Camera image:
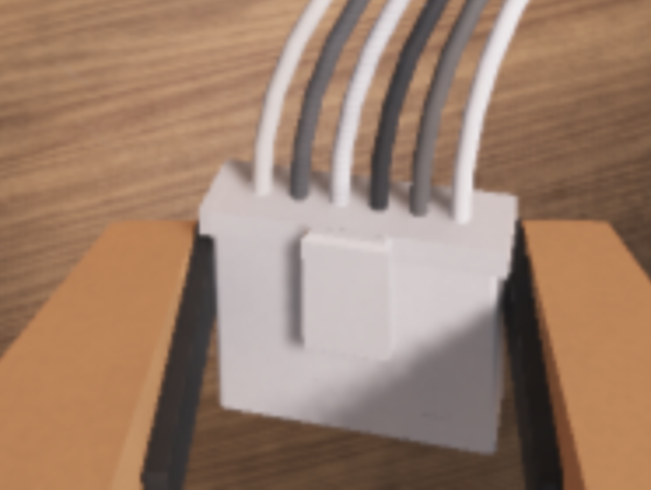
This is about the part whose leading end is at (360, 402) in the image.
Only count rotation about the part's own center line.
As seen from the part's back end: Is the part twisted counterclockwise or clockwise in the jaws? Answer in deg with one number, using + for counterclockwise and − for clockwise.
-12

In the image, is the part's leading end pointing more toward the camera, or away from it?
away
